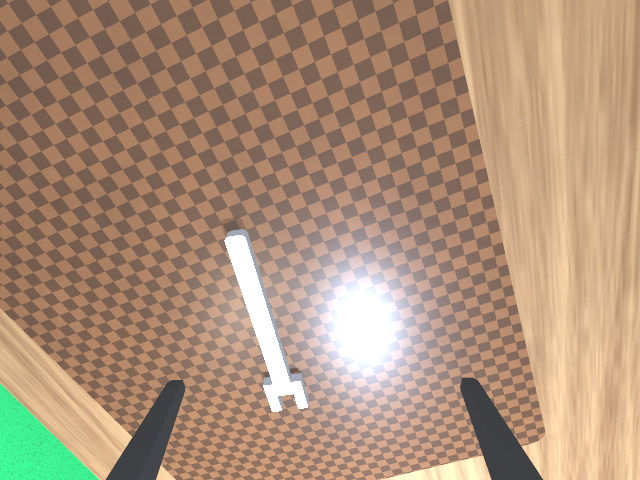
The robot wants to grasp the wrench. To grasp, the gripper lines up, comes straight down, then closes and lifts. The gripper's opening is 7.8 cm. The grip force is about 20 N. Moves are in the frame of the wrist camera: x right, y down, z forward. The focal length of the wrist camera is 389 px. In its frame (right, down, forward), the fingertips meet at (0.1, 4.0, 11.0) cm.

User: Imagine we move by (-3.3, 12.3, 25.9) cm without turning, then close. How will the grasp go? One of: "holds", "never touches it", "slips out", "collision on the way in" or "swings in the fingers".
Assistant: never touches it

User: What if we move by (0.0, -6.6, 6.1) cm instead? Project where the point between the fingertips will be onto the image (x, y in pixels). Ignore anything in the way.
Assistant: (321, 182)
